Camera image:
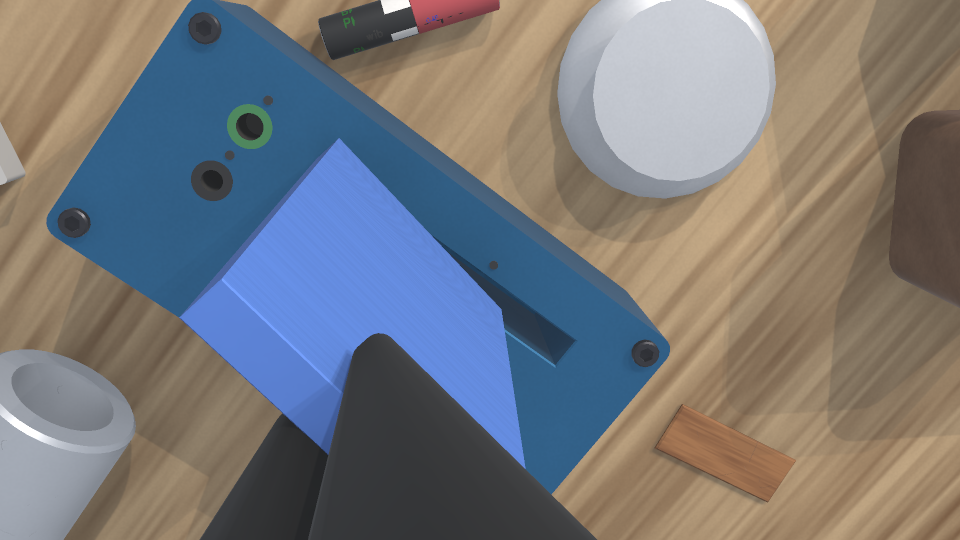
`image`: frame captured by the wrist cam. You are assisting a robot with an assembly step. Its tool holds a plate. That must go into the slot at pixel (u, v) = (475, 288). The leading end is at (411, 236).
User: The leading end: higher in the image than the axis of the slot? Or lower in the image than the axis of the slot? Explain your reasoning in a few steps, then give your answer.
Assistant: Leading end at (411, 236), slot at (475, 288)
Gap along the axis ≈ 0.4 mm
Pushed straight in, it lands at (411, 235)
Its miss has a component of 54.2 px up in the image
Scale that way ≈ 4.28 px/mm
Offset = 54.2 / 4.28 = 12.7 mm
Answer: higher

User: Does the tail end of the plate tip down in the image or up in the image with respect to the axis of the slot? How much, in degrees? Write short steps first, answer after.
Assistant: Leading end at (411, 236)
50 mm back along its center line: (397, 315)
If it were straight, that would be at (409, 303)
The difference has a component of 11.9 px down in the image
At about 5.72 px/mm, that's 11.9 / 5.72 = 2.1 mm
Its tail end leans asin(2.1 / 50) = 2° that way, so its leading end points up in the image
Answer: down, 2 deg

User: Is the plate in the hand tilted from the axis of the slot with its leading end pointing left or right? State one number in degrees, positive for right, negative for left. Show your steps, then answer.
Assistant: Leading end at (411, 236)
50 mm back along its center line: (397, 315)
If it were straight, that would be at (409, 303)
The difference has a component of 12.0 px left
At about 6.02 px/mm, that's 12.0 / 6.02 = 2.0 mm
Its tail end leans asin(2.0 / 50) = 2° that way, so its leading end points right
Answer: 2

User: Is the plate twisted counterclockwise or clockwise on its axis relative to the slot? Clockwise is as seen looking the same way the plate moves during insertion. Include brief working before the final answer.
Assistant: Across its leading end, its midline runs from (327, 148) to (490, 318)
Matched to the slot, that would run from (313, 164) to (504, 303)
So it's rolled about 11° clockwise
Answer: clockwise

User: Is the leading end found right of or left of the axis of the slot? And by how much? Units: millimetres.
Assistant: left, 14.1 mm

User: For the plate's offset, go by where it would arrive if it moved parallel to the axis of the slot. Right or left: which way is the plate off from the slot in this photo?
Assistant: It's off to the left.

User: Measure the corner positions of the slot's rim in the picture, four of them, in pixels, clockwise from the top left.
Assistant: (389, 206), (575, 341), (555, 365), (369, 233)

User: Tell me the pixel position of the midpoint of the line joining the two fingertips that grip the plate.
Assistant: (371, 417)

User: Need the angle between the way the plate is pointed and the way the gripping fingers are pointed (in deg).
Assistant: 3 deg

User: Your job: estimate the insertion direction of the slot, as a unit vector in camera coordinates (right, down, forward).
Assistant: [-0.07, -0.26, 0.96]

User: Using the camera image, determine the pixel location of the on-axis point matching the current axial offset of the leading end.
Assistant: (475, 289)
